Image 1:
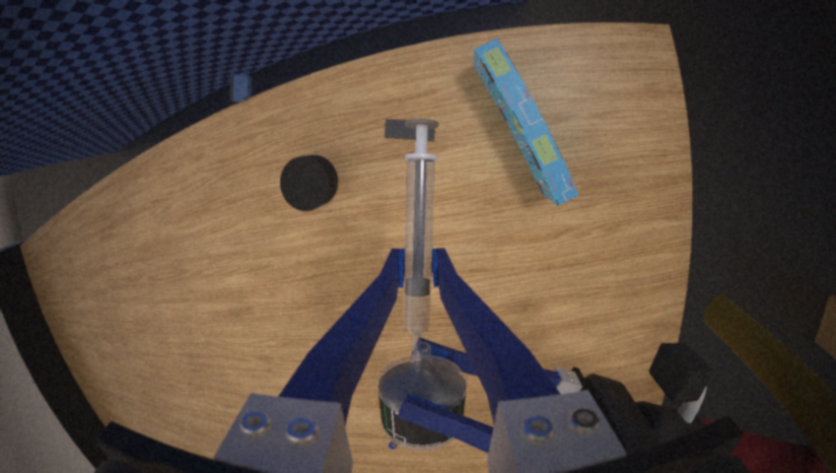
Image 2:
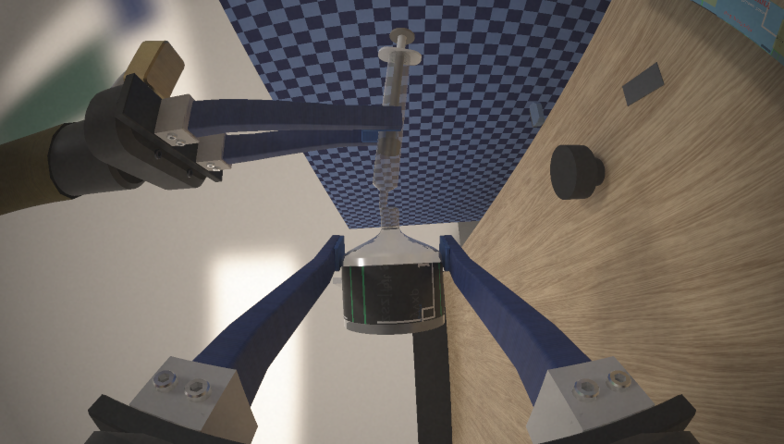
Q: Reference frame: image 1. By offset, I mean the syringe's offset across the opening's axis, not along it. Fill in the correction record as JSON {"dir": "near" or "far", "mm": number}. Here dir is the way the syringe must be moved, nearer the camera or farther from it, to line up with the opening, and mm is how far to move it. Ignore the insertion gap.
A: {"dir": "far", "mm": 3.0}

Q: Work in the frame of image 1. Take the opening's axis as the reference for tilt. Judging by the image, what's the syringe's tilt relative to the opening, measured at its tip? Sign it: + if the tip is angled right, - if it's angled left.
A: -2°

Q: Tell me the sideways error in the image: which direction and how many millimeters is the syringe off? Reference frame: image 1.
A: Left, 2.8 mm

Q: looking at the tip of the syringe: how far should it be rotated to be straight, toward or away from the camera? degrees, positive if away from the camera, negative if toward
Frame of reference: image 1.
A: +8°
